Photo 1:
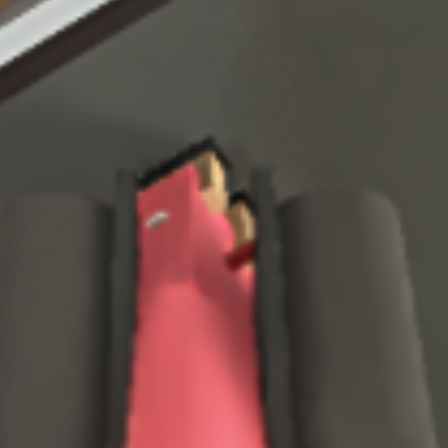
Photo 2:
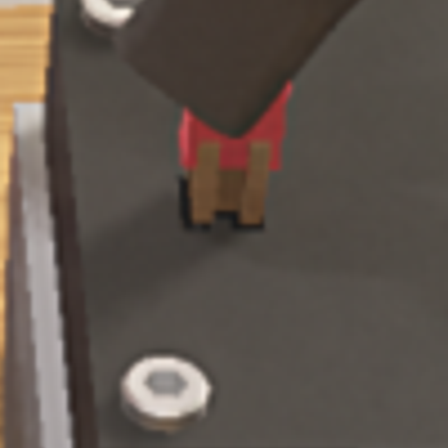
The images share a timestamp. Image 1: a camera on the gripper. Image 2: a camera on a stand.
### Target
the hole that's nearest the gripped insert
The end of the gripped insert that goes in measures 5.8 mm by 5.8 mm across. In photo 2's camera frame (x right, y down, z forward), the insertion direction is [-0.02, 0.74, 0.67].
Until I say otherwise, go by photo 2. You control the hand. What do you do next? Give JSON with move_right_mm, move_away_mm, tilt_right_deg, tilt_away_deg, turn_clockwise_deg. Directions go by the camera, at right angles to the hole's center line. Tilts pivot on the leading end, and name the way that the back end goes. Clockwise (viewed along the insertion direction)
{"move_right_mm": -0.3, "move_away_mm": -0.1, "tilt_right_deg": 0, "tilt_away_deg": 0, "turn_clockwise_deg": 0}
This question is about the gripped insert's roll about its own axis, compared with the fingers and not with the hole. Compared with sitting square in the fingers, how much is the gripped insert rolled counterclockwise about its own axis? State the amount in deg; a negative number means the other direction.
30
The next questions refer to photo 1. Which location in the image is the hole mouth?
(192, 203)
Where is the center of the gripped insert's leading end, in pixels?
(194, 207)
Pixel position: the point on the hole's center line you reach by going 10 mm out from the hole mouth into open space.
(193, 253)
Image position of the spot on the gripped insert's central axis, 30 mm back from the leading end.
(198, 399)
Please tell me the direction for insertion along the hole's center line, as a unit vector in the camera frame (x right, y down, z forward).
[-0.05, -0.34, 0.94]
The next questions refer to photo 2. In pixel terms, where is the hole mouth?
(220, 202)
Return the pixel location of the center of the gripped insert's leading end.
(224, 200)
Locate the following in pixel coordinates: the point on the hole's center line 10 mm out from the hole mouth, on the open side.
(230, 110)
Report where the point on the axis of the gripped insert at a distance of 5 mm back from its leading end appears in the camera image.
(229, 155)
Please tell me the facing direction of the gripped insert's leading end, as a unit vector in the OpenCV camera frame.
[-0.02, 0.74, 0.67]
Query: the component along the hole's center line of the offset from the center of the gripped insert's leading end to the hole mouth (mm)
0.2 mm
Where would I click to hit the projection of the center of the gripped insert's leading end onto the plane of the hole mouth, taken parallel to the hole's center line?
(223, 202)
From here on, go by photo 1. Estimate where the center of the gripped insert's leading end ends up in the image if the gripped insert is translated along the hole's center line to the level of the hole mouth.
(194, 207)
